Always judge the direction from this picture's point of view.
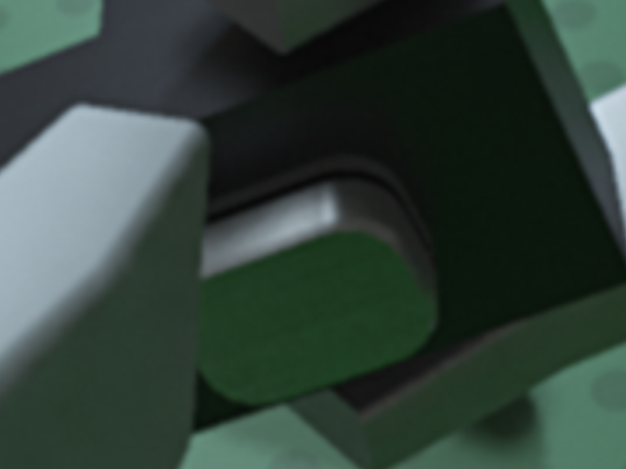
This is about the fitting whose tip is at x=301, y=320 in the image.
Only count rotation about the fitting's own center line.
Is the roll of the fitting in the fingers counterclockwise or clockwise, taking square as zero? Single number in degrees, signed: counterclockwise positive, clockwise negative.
16
